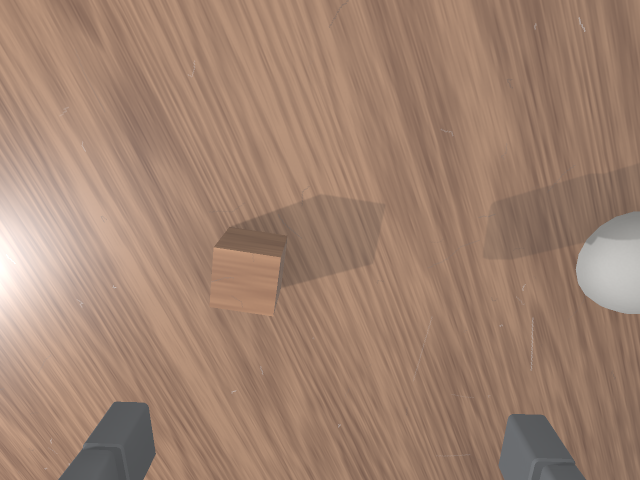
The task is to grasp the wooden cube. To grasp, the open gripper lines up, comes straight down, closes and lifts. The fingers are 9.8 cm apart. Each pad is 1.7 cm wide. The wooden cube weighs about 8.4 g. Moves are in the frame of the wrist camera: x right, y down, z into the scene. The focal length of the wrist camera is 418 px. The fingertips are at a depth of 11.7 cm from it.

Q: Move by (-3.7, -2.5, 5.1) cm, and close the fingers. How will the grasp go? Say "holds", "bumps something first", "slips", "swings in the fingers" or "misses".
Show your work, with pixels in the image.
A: Open fingertips: (111, 310) and (354, 316)
Their height above the table: 1.5 cm
Way in: clear.
The fingers overlap it by 0.9 cm from their tips.
They meet a corner or a slope.
That's too steep for friction to hold.
Answer: slips

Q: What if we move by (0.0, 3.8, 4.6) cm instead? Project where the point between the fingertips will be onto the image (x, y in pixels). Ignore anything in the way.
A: (324, 477)

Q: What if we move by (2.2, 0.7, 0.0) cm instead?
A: (403, 459)

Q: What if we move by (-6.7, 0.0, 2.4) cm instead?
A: (127, 401)

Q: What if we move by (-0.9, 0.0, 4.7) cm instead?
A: (300, 379)
